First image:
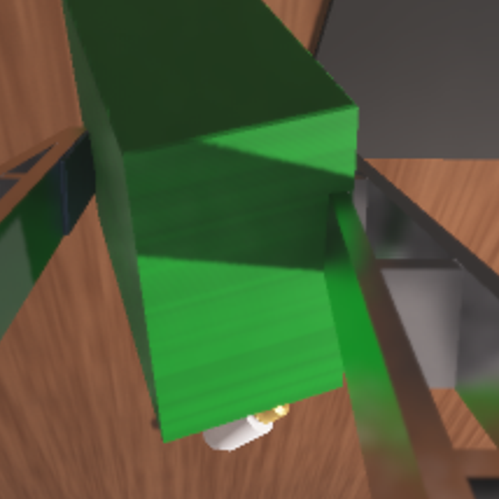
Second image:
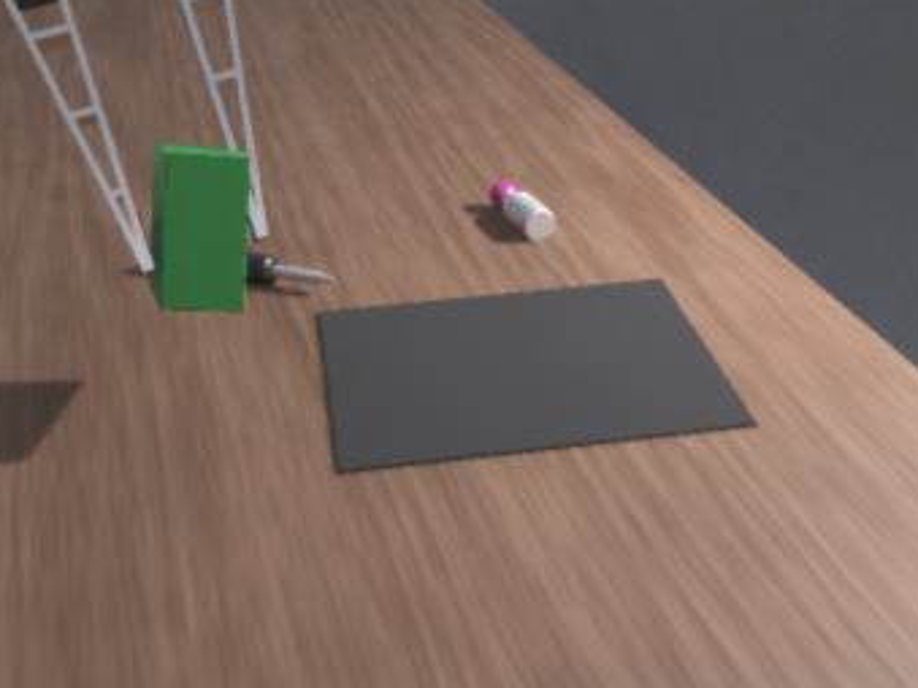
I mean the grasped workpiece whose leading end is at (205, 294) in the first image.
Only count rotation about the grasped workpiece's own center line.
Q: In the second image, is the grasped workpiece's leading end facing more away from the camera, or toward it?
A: Toward

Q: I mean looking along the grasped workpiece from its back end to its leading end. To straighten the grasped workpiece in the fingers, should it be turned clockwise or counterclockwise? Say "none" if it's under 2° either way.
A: Clockwise

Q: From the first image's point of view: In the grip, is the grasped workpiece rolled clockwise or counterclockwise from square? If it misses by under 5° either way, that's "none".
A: Counterclockwise

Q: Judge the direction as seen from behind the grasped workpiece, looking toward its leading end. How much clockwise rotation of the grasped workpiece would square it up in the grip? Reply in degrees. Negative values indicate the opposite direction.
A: 19
